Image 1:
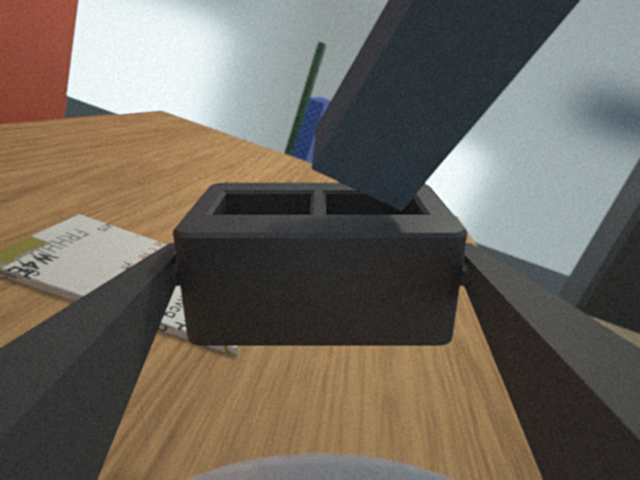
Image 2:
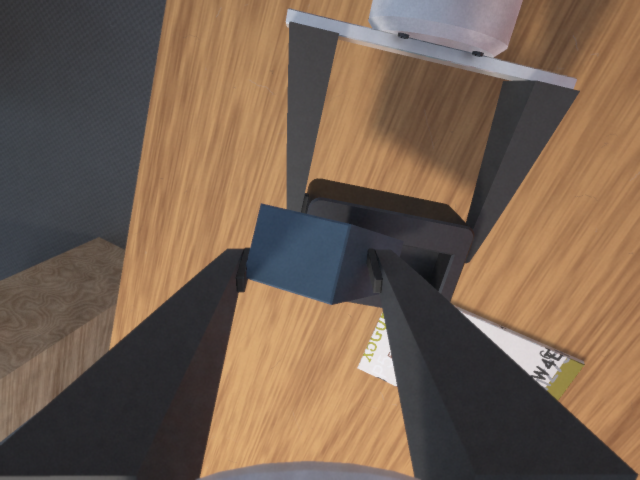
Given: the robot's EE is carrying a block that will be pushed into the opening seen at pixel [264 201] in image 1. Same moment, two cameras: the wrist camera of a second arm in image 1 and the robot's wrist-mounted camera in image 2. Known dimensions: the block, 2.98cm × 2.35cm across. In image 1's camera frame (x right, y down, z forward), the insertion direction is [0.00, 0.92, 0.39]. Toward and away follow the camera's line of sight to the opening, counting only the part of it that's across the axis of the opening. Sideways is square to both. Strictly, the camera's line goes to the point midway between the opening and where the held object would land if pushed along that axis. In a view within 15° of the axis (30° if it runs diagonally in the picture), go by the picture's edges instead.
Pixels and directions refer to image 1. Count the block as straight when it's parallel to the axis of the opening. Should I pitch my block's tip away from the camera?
No.
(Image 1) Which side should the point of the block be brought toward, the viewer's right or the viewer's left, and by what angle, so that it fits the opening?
The viewer's right, 27°
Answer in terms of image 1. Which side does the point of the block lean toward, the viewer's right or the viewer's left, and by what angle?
The viewer's left, 27°
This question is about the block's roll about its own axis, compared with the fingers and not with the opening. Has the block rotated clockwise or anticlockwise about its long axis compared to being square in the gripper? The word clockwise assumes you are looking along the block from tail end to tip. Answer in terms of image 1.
Clockwise
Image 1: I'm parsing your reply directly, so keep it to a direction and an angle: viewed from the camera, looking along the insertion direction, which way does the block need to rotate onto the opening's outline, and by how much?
clockwise 2°
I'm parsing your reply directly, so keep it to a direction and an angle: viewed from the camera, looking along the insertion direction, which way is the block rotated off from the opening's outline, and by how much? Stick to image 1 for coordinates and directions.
counterclockwise 2°
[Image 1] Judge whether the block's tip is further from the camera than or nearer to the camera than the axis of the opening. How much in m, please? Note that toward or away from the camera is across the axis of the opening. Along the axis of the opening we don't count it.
Nearer, 0.0088 m
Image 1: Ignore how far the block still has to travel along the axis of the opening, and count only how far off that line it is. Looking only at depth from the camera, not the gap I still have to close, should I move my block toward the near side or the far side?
Toward the far side.
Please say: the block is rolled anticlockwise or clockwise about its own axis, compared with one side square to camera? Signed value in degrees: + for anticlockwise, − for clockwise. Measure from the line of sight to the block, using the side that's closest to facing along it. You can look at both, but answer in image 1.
19
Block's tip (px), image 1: [356, 168]
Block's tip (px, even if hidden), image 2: [366, 258]
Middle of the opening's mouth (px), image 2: [415, 271]
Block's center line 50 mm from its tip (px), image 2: [331, 255]
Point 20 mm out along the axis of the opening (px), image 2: [425, 291]
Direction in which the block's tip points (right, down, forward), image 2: [0.36, 0.06, 0.93]
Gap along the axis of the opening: 0.0130 m
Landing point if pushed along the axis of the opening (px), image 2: [363, 247]
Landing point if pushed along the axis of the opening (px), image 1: [355, 209]
